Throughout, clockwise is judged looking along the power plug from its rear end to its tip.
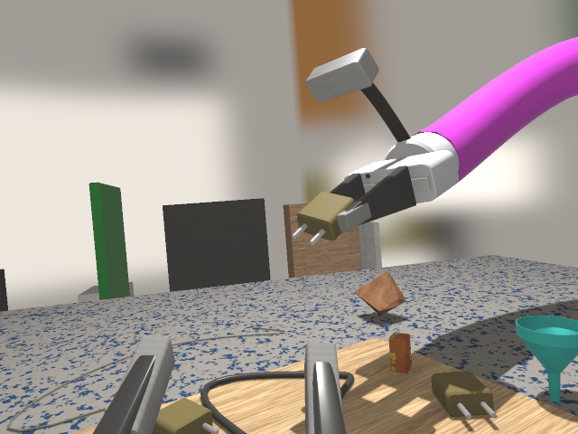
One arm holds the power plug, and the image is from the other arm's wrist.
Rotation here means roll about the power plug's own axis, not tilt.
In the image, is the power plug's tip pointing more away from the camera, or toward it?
Toward
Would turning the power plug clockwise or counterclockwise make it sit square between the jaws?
Clockwise
